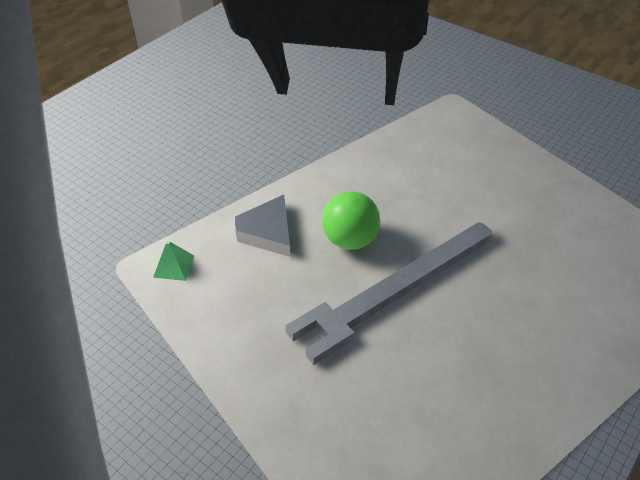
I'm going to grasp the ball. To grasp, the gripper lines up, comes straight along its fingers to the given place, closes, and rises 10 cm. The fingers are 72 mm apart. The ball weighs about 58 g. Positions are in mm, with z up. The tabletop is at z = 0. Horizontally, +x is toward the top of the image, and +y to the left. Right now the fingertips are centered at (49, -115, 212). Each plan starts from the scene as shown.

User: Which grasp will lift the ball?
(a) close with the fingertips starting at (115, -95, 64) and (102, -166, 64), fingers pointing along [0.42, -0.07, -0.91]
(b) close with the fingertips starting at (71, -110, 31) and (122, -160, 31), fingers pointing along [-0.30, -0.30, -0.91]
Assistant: (b)

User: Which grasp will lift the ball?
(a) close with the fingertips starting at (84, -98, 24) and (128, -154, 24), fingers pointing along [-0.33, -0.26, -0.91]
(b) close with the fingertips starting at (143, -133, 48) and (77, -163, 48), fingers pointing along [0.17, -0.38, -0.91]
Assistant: (a)

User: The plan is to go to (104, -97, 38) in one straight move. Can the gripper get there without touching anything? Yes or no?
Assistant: No
